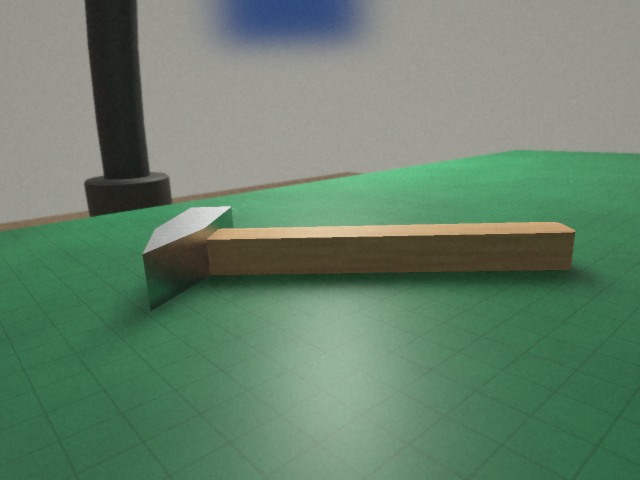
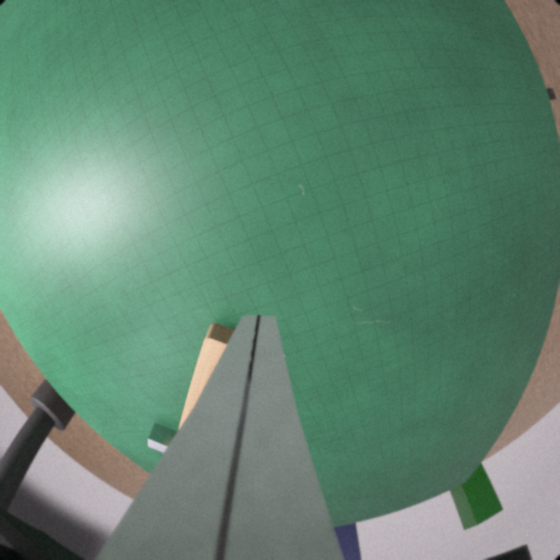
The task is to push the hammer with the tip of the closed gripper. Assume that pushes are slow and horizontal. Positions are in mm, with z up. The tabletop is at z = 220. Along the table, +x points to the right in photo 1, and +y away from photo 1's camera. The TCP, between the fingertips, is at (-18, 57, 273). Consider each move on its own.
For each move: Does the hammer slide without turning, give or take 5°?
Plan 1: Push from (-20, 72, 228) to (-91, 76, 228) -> Yes
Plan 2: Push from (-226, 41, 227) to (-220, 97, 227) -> No
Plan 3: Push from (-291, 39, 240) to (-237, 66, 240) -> No
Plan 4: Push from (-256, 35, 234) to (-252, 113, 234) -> No
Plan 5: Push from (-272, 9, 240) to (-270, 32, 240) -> Yes
